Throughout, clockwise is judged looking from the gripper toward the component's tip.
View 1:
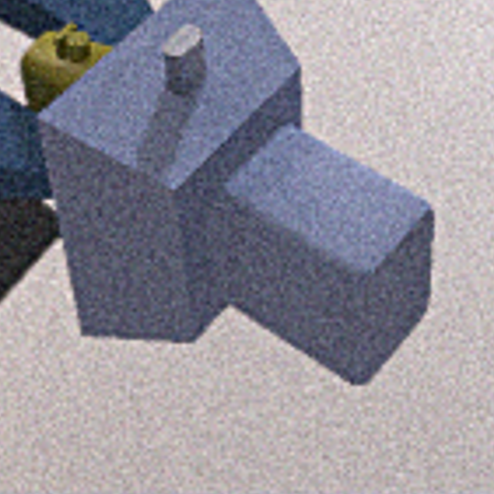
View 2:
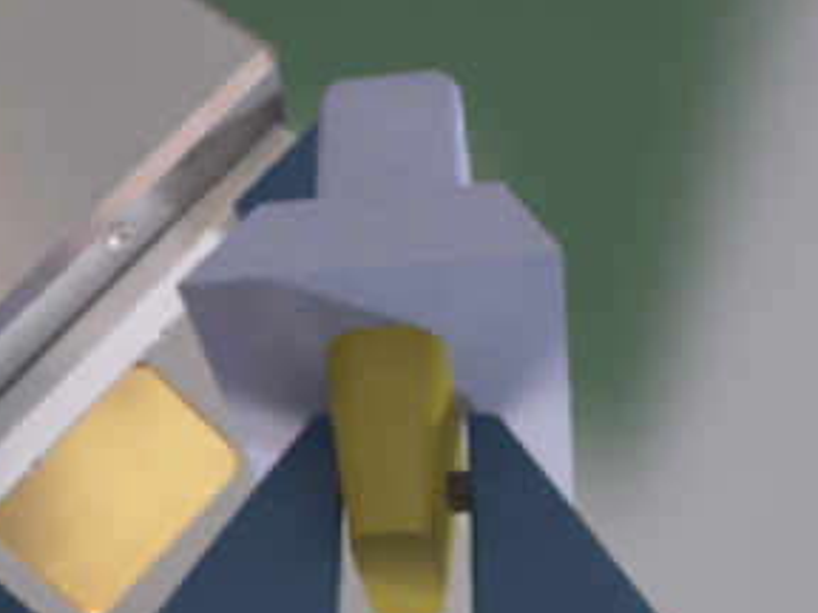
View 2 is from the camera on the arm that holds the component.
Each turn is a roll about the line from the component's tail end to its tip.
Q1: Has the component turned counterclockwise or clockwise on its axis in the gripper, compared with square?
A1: counterclockwise
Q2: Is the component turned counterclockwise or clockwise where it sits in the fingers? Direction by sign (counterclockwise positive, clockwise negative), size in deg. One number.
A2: 8
